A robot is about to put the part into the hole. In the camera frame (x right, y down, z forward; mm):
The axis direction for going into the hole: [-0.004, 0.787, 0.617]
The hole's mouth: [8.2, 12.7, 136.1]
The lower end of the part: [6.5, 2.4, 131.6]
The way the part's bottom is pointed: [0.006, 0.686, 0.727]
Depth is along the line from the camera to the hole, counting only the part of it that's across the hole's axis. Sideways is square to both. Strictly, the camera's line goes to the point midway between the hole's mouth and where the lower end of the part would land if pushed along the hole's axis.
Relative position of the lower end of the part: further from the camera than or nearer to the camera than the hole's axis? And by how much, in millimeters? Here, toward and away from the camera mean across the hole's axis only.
2.7 mm further

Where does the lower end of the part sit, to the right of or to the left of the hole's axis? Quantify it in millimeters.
1.9 mm left

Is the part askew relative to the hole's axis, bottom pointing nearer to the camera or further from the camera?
Further
